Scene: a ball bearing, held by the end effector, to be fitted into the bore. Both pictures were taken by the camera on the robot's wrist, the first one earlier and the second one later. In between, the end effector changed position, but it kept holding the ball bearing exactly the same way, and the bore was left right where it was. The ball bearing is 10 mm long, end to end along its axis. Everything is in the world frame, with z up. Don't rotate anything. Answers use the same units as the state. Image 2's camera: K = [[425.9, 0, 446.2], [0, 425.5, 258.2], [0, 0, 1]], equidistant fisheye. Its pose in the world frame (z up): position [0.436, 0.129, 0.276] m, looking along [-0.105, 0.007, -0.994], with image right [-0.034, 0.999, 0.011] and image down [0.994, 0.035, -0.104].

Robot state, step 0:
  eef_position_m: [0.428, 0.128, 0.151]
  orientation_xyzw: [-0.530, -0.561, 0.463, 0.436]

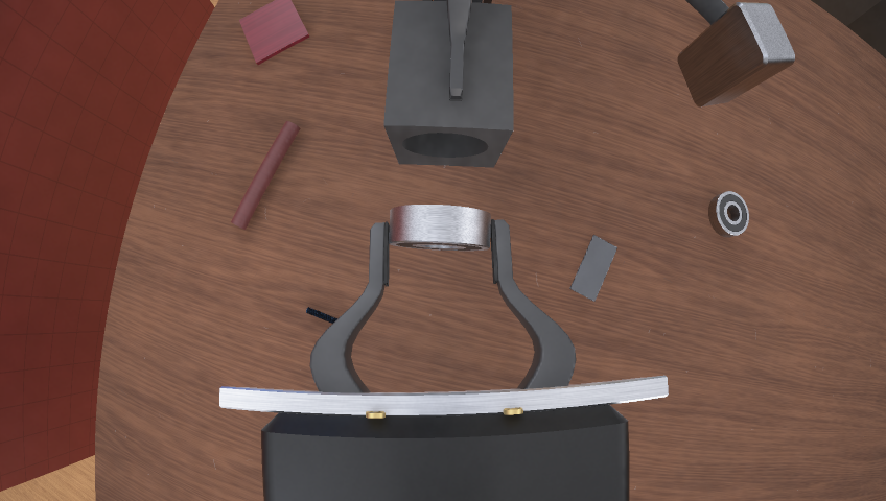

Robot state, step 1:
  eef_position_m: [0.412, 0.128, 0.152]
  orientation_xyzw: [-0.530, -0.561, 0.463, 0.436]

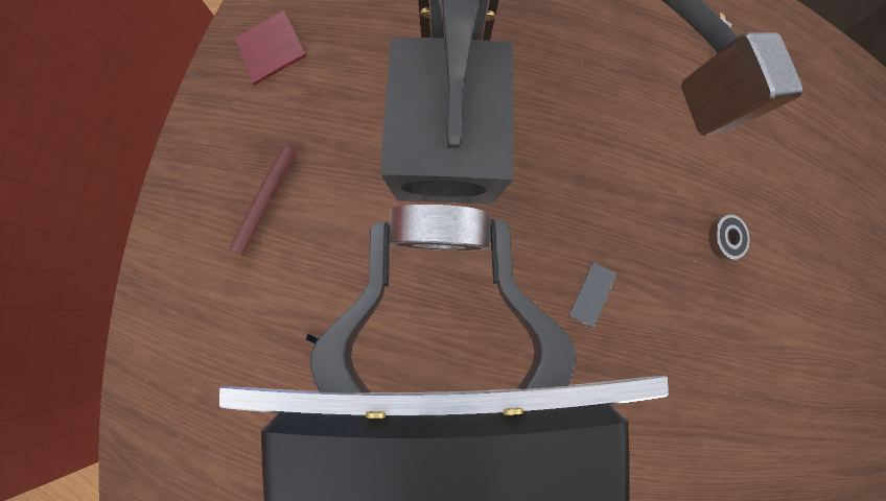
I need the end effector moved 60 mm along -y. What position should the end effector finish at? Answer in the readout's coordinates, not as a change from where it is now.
[0.412, 0.068, 0.152]
